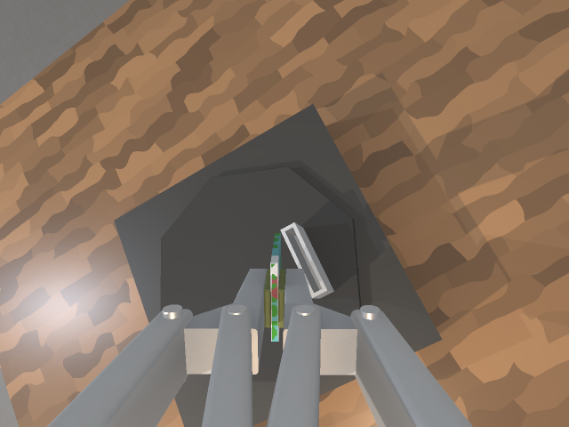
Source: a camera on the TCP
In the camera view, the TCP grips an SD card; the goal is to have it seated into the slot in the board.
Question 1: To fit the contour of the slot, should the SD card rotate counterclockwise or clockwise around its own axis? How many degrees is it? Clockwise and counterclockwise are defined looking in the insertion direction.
29 deg counterclockwise

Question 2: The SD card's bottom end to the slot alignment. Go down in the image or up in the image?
up

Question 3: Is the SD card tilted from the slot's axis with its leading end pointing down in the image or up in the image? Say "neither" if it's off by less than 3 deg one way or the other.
up

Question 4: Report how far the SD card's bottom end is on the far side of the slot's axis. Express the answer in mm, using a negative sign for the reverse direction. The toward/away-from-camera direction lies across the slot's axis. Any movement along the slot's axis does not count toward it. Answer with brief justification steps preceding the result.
Leading end at (278, 265), slot at (303, 259)
Gap along the axis ≈ 7.4 mm
Pushed straight in, it lands at (284, 266)
Its miss has a component of 16.0 px away from the camera
Scale that way ≈ 2.61 px/mm
Offset = 16.0 / 2.61 = 6.1 mm
Answer: 6.1

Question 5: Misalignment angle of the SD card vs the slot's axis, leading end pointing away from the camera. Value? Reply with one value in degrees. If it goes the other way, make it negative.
22

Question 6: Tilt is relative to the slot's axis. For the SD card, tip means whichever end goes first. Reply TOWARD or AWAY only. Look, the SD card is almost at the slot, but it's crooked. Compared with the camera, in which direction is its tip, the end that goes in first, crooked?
AWAY
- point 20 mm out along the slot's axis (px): (288, 253)
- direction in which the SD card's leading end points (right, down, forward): [0.02, -0.22, 0.97]
